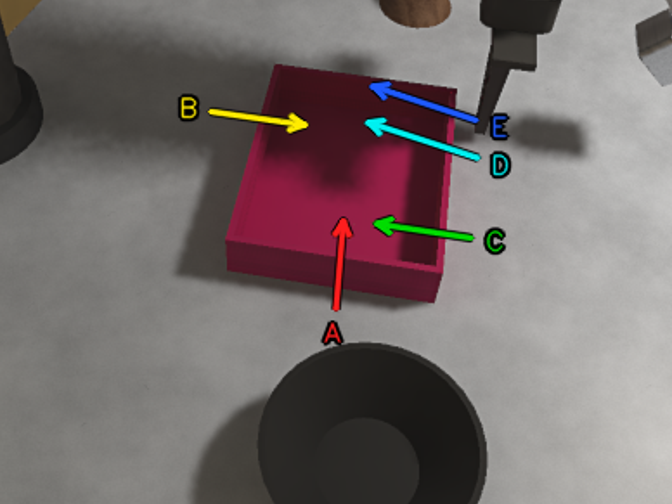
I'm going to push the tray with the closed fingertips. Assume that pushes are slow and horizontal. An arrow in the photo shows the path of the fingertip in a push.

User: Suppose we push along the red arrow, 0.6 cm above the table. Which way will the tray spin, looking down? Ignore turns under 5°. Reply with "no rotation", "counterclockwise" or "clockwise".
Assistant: no rotation

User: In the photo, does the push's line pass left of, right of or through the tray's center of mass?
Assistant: Through it

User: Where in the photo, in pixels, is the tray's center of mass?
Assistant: (347, 180)

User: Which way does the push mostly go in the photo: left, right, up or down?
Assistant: up

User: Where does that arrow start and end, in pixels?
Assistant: From (336, 308) to (343, 220)
